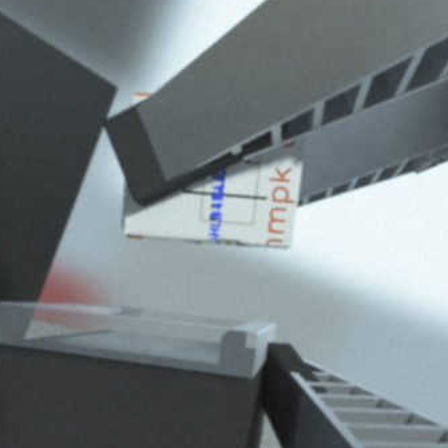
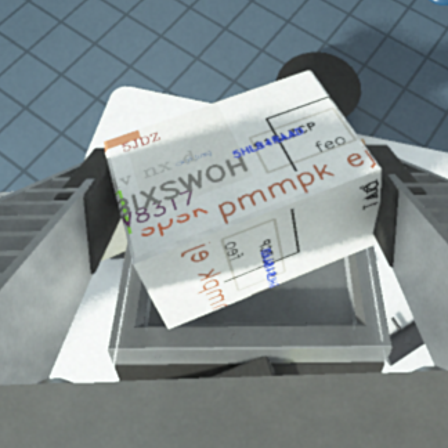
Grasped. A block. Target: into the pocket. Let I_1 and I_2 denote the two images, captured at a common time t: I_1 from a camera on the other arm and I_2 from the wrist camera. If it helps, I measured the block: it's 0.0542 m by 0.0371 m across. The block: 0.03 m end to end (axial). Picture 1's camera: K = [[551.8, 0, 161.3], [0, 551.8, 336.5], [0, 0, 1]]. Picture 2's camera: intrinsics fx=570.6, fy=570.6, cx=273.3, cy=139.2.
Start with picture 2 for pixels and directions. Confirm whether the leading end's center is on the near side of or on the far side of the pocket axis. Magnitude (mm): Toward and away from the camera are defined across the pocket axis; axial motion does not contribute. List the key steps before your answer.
Picture 2: leading end at (251, 228), pocket at (251, 254)
Picture 1: leading end at (192, 237), pocket at (162, 314)
Let g be the gap along the axis, d the offset away from picture 2's camera, and s the offset to the right in picture 2
s ≈ 0.1 mm
In picture 2 it looks 6.8 mm out along the axis: 0.55 g + 0.84 d = 6.8
In picture 1 it looks 21.3 mm out along the axis: 1.0 g + 0.01 d + 0.04 s = 21.3
Solving: g = 21.4 mm, d = -5.9 mm
=> Near side, 5.9 mm

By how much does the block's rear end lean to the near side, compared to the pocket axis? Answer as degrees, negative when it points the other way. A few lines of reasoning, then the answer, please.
If it were straight, the block would be seen about 36° from end-on
It's seen about 36° from end-on
Its rear end leans 36 - 36 = 0°
=> 0

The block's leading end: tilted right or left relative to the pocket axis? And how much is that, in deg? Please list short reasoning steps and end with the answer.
Leading end at (251, 228)
20 mm back along its center line: (239, 179)
If it were straight, that would be at (252, 178)
The difference has a component of 12.5 px left
At about 4.24 px/mm, that's 12.5 / 4.24 = 2.9 mm
Its rear end leans asin(2.9 / 20) = 8° that way, so its leading end points right
=> Right, 8°

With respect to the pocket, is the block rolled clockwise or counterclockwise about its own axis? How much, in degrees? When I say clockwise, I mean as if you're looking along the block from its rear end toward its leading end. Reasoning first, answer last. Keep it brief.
Across its leading end, its midline runs from (155, 265) to (342, 192)
Matched to the pocket, that would run from (153, 236) to (352, 219)
So it's rolled about 20° counterclockwise
=> Counterclockwise, 20°

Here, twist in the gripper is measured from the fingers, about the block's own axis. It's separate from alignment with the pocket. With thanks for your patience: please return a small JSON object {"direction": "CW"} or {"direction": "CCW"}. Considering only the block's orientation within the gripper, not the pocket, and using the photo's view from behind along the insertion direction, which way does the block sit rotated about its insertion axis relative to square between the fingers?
{"direction": "CCW"}

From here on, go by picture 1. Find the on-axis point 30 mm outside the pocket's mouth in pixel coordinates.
(174, 203)

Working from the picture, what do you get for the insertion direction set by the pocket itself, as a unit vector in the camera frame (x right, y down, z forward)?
[-0.10, 0.99, 0.08]

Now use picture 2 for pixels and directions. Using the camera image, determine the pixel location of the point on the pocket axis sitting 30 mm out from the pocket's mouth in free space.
(251, 189)

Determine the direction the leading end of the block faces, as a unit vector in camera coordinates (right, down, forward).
[0.12, 0.69, 0.72]

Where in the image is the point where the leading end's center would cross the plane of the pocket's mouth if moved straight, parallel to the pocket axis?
(251, 271)

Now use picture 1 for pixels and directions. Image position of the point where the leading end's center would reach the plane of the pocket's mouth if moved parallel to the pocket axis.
(183, 317)
